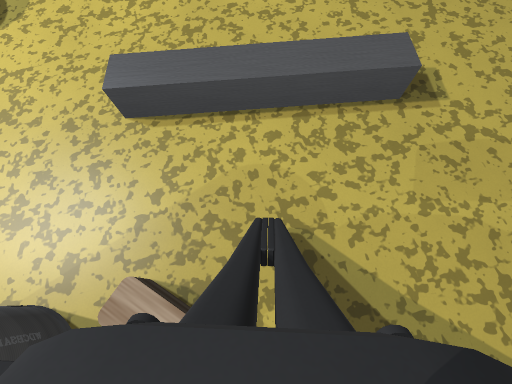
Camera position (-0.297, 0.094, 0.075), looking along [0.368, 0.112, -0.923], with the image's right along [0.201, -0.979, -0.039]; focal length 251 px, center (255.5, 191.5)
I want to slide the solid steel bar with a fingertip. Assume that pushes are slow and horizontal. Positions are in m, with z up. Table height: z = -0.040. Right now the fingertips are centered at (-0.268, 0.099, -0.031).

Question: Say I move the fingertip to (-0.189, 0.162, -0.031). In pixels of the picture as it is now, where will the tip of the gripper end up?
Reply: (185, 74)

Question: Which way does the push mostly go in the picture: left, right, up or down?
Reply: up

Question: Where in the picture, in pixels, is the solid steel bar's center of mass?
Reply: (259, 77)

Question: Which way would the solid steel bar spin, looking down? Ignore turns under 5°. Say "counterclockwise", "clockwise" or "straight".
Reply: clockwise

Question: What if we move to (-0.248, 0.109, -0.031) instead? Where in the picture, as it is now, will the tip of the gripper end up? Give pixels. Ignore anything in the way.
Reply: (254, 178)
